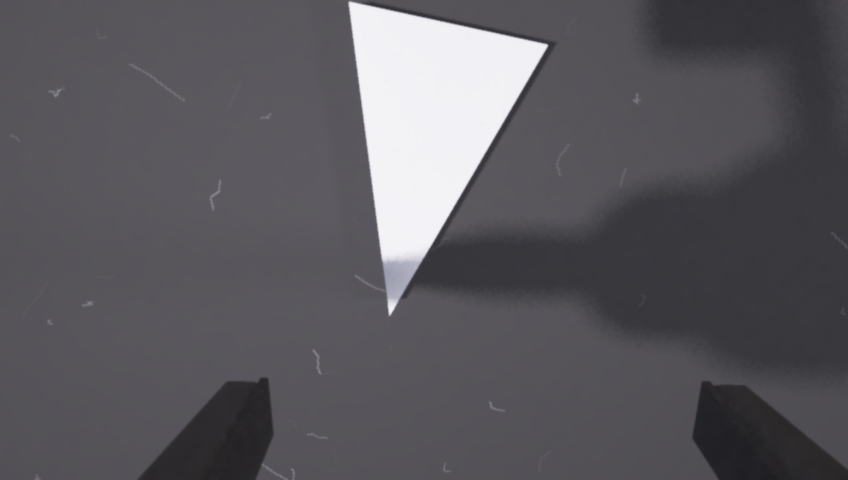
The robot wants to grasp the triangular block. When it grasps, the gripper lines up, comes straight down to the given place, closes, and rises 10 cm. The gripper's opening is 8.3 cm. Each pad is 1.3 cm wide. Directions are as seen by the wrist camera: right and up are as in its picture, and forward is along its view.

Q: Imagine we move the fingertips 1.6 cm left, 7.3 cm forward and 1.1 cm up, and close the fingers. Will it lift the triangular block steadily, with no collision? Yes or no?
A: Yes

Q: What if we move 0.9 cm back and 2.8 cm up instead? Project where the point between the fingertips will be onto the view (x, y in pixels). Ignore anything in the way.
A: (487, 265)

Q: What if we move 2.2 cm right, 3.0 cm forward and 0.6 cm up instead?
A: (560, 348)

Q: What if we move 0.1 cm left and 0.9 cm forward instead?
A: (472, 394)

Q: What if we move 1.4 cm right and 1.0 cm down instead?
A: (556, 460)

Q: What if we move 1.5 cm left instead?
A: (403, 407)
